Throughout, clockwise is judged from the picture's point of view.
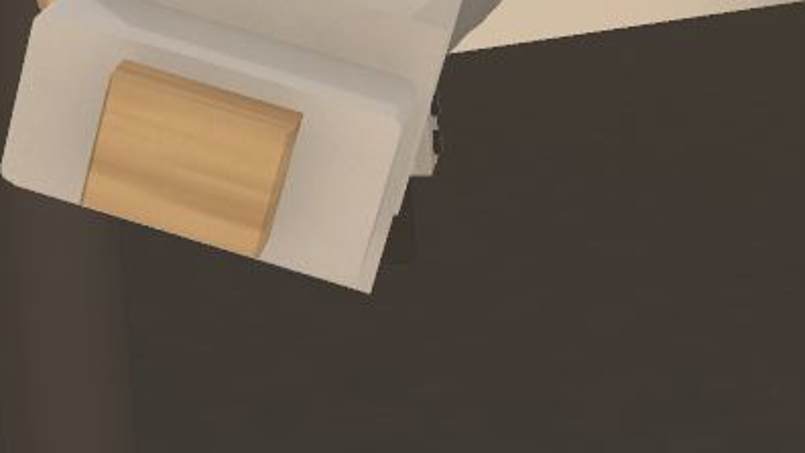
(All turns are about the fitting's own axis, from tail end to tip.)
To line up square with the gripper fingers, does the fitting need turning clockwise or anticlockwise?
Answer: Anticlockwise
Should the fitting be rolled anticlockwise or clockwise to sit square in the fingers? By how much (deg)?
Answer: 19° anticlockwise
